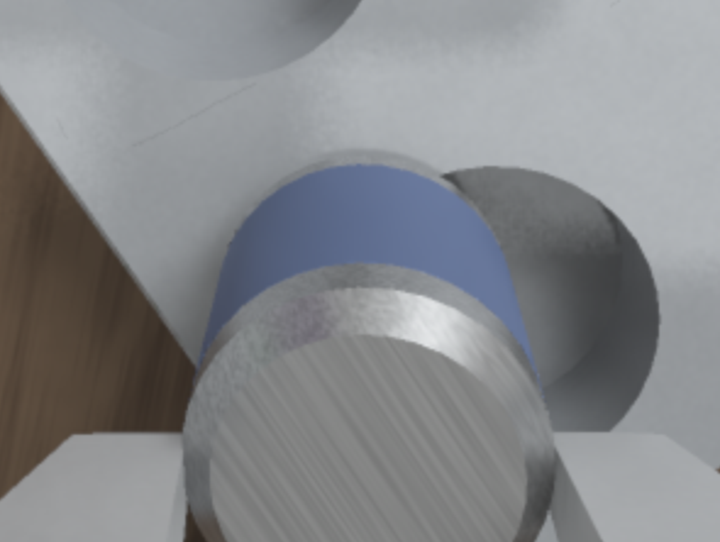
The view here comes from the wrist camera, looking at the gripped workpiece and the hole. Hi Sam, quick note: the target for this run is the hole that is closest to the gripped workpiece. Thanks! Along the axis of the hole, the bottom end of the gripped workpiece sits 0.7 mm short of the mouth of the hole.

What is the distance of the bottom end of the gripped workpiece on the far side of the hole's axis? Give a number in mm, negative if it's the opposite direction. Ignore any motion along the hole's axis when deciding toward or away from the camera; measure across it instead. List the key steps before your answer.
Leading end at (364, 282), hole at (491, 326)
Gap along the axis ≈ 0.7 mm
Pushed straight in, it lands at (363, 279)
Its miss has a component of 75.2 px nearer to the camera
Scale that way ≈ 11.49 px/mm
Offset = 75.2 / 11.49 = 6.5 mm
So: -6.5
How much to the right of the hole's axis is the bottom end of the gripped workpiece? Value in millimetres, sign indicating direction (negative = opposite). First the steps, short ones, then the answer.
Leading end at (364, 282), hole at (491, 326)
Gap along the axis ≈ 0.7 mm
Pushed straight in, it lands at (363, 279)
Its miss has a component of 112.8 px to the left
Scale that way ≈ 12.24 px/mm
Offset = 112.8 / 12.24 = 9.2 mm
So: -9.2
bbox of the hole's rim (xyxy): [324, 166, 658, 479]
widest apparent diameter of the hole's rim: 336 px
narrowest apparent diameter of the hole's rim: 311 px
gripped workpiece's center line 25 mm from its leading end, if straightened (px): (388, 456)
